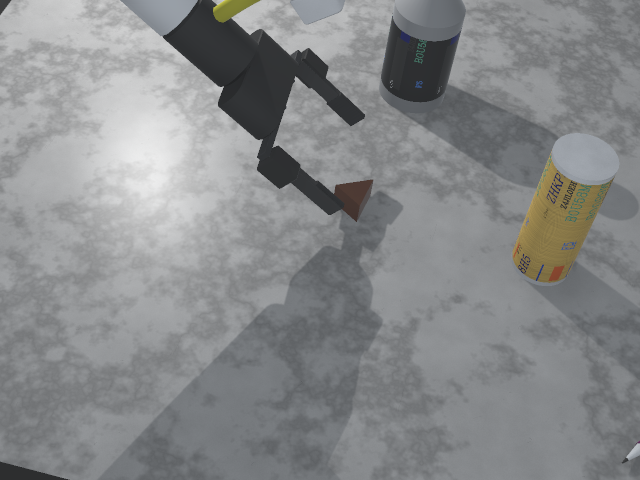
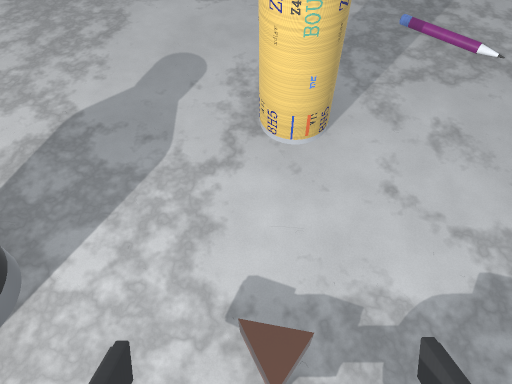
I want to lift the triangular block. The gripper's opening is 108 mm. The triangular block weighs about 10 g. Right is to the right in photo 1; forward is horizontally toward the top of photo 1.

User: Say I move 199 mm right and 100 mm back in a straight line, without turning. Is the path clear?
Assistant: No
